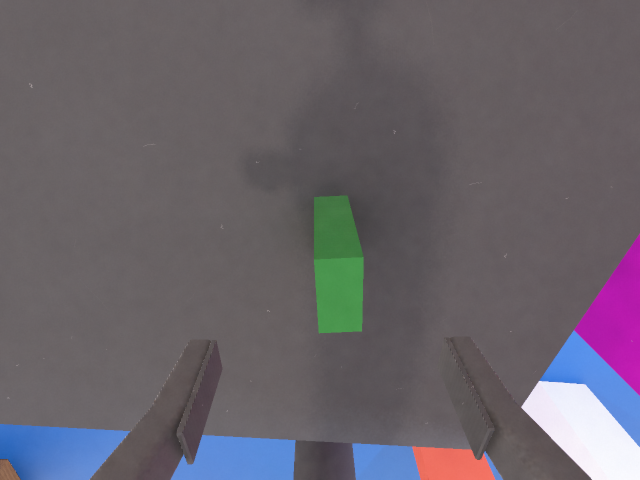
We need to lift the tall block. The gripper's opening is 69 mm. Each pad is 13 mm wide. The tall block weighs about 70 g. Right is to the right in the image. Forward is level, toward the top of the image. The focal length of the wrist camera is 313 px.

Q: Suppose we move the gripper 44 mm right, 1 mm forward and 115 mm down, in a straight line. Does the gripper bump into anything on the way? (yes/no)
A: yes
